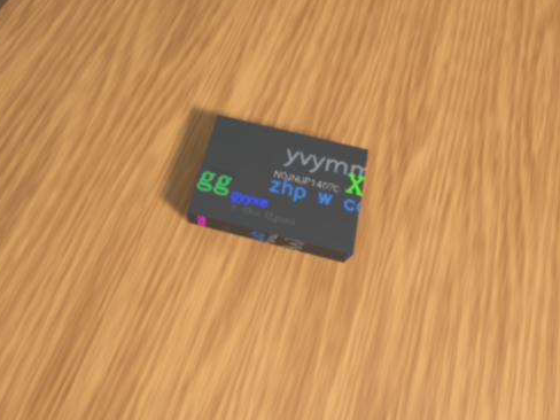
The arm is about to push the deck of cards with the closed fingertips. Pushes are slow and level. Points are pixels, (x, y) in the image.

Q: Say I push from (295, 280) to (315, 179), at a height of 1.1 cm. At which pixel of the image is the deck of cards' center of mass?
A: (278, 186)

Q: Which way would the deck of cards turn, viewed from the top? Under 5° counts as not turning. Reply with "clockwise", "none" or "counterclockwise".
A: counterclockwise
